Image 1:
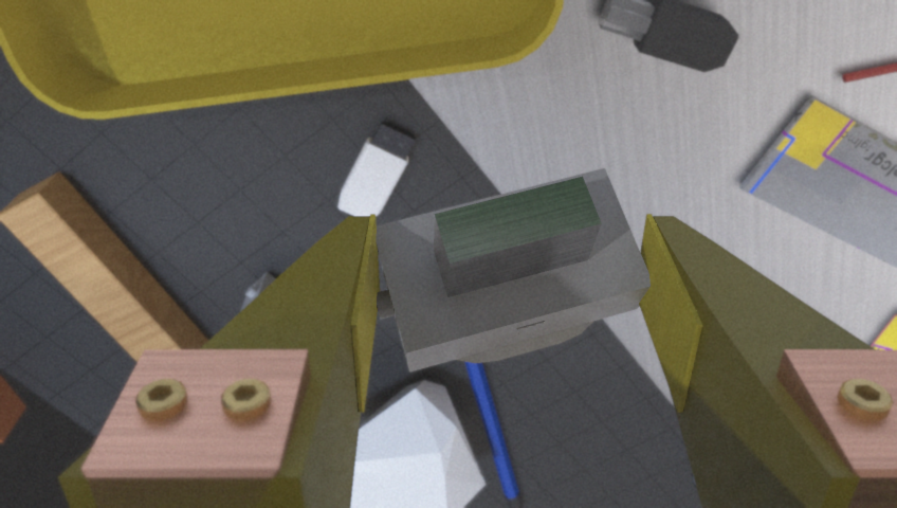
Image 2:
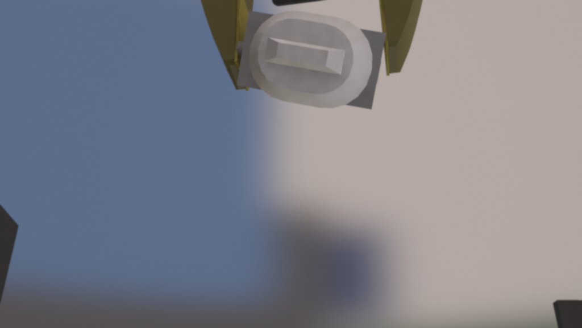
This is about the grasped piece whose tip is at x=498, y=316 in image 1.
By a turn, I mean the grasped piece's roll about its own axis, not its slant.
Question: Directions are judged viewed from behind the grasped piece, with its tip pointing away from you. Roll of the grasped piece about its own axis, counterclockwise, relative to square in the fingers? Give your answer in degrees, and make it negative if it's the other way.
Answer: +16
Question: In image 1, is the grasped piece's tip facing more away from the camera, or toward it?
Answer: Away
